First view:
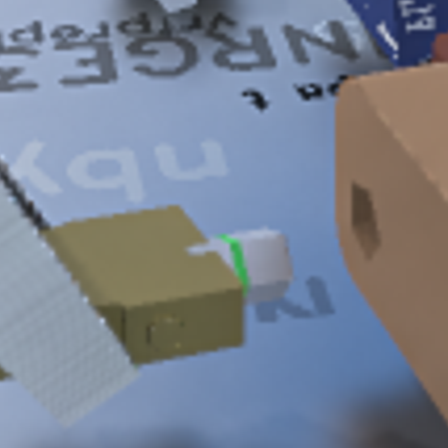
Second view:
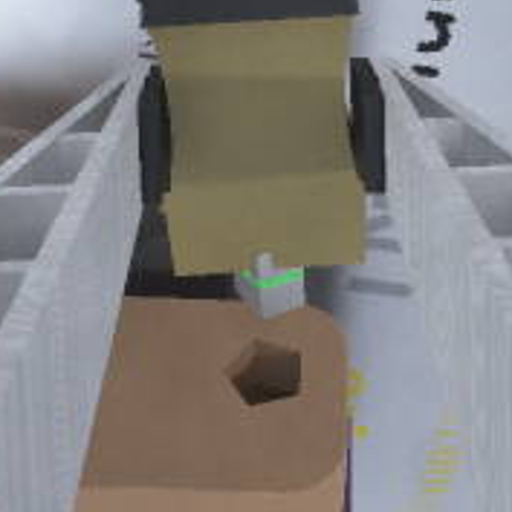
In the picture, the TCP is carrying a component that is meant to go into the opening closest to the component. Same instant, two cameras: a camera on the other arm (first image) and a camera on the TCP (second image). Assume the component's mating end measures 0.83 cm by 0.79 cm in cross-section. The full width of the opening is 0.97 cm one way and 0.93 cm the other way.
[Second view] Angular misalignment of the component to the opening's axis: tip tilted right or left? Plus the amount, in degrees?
4 deg right
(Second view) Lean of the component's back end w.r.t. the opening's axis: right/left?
Left
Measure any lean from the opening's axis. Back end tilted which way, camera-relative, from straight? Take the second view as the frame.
Toward the camera.
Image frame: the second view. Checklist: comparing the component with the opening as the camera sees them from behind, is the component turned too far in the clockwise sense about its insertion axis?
No
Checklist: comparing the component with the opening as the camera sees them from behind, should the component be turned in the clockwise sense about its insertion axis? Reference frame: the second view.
Yes
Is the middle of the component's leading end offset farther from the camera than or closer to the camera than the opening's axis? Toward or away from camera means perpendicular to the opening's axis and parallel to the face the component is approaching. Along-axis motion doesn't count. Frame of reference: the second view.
Farther
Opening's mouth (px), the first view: (364, 221)
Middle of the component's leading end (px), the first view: (280, 261)
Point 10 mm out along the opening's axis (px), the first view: (282, 237)
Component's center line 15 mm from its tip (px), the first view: (156, 282)
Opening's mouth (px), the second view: (265, 371)
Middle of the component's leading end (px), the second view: (273, 290)
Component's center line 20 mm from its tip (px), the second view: (264, 173)
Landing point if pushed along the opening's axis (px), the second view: (272, 347)
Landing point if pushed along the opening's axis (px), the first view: (361, 244)
